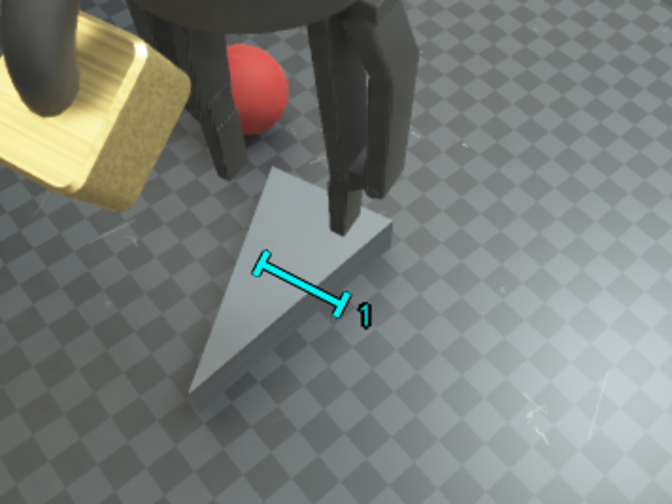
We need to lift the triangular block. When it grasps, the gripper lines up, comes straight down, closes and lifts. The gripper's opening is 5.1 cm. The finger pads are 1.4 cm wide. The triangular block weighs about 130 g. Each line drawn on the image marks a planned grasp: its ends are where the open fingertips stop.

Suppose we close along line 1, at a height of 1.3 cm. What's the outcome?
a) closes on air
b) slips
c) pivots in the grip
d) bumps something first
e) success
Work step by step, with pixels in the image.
Open fingertips: (261, 263) and (341, 304)
Way in: a finger hits the triangular block at (249, 259).
Answer: d
